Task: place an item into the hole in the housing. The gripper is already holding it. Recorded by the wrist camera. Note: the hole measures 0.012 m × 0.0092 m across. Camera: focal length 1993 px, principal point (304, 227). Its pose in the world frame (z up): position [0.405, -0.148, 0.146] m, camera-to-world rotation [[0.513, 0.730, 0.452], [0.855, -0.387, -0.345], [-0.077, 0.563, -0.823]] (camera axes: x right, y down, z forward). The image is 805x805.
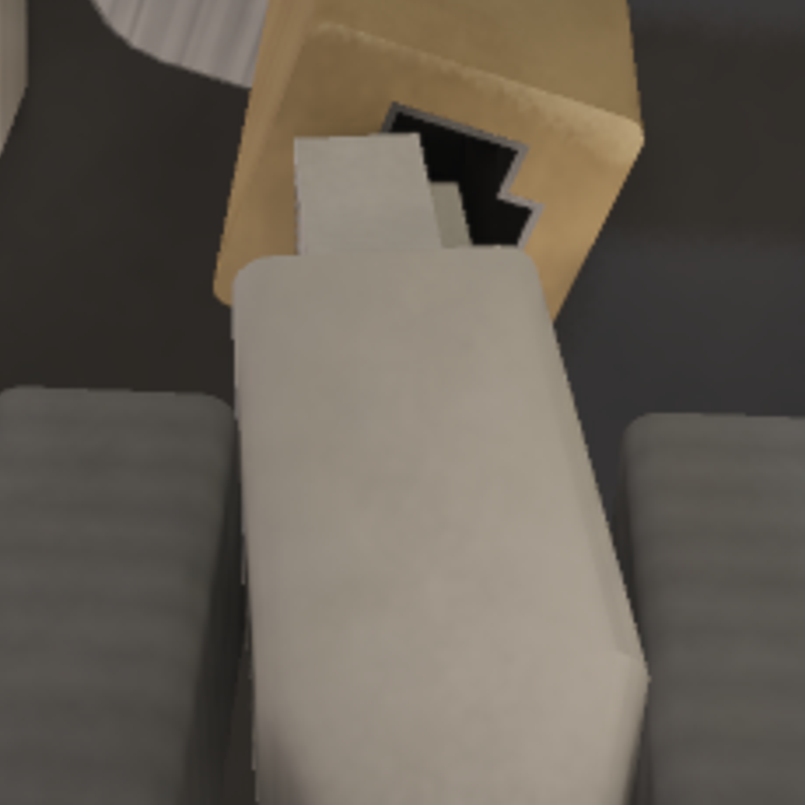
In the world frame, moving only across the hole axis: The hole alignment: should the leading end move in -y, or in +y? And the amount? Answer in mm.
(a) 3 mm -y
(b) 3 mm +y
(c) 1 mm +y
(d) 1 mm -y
b
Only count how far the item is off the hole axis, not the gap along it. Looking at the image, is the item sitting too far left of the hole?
Yes
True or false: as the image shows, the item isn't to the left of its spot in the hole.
False
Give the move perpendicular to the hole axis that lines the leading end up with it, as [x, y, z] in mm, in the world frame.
[2.5, 2.6, 0.0]
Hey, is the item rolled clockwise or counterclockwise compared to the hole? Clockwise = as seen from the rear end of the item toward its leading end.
counterclockwise
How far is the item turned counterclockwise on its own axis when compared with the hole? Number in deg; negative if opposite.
18.5
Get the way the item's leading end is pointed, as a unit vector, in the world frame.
[-0.08, -0.12, -0.99]
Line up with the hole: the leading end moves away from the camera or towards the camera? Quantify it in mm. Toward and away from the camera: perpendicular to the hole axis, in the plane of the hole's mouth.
1 mm away
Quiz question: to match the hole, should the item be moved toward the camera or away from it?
Away from it
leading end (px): (355, 222)
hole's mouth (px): (420, 216)
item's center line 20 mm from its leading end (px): (392, 465)
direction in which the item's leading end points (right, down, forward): [-0.07, -0.57, 0.82]
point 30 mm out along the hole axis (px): (401, 599)
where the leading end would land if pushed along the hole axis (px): (357, 200)
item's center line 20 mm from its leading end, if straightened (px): (331, 462)
